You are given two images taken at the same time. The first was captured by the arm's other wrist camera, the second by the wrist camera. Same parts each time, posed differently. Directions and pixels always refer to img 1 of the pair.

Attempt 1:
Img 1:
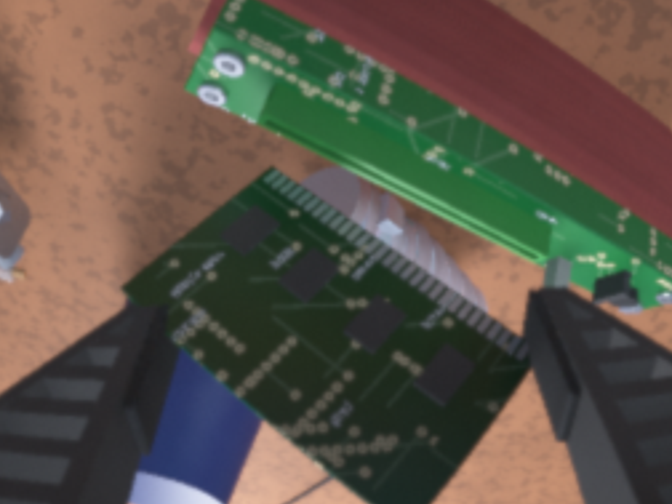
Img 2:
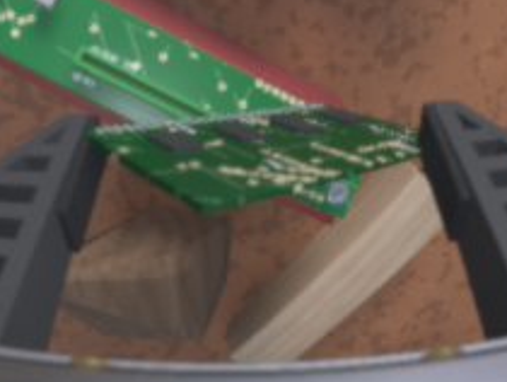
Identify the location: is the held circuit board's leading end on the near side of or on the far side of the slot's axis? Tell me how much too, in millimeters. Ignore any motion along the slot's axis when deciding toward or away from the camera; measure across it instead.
0 mm

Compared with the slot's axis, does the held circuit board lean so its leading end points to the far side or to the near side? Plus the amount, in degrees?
13 degrees to the far side

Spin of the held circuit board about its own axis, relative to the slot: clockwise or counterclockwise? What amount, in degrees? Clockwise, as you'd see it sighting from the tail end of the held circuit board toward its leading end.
28 degrees counterclockwise

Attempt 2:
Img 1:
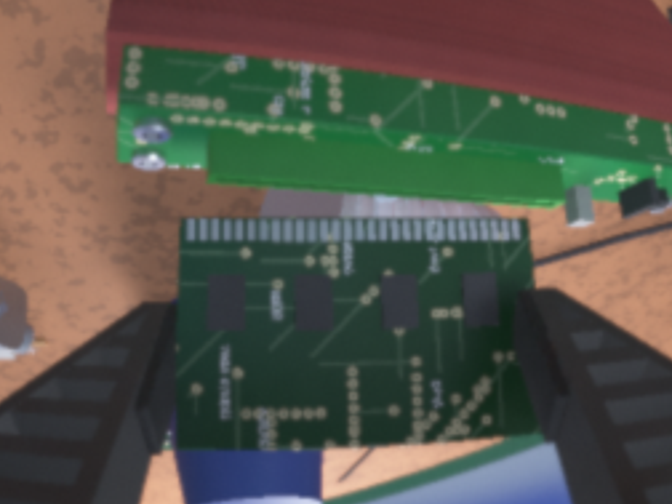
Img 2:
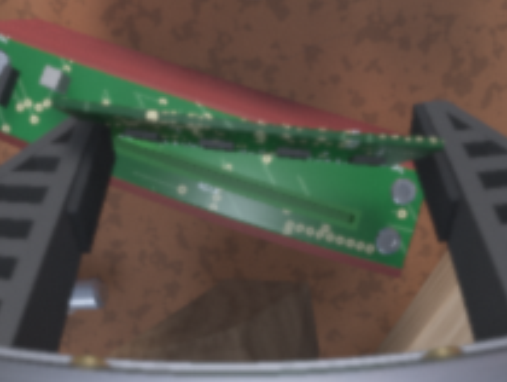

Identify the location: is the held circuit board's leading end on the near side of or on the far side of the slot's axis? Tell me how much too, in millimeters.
5 mm to the far side

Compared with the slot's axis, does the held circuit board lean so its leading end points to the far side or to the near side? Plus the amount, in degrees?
0 degrees

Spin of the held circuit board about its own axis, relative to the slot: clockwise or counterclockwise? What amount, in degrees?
12 degrees counterclockwise
